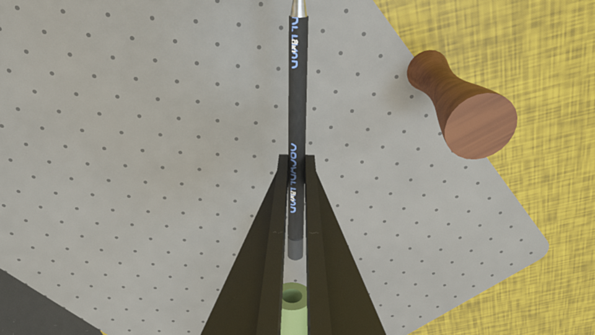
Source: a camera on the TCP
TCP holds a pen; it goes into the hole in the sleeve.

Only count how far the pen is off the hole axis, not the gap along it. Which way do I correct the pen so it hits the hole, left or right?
left
